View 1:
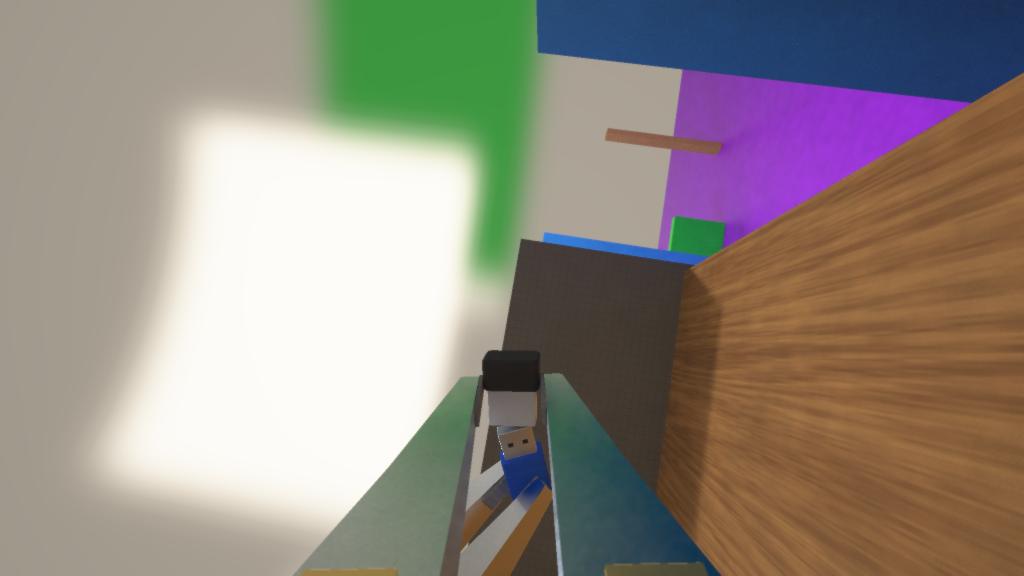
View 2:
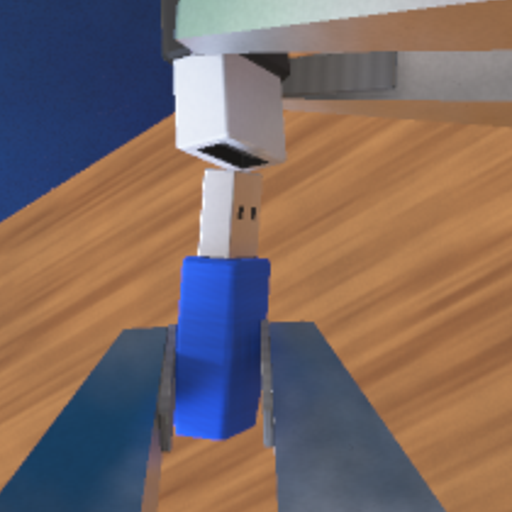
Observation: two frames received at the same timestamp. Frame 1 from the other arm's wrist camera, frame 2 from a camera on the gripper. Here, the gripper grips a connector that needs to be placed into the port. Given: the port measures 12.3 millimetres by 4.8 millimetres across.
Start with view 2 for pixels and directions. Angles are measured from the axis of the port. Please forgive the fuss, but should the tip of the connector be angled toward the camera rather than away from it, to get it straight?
No

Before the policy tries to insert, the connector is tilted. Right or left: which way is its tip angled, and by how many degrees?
Right, 7 degrees

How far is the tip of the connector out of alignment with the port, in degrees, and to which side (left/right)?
7 degrees, right
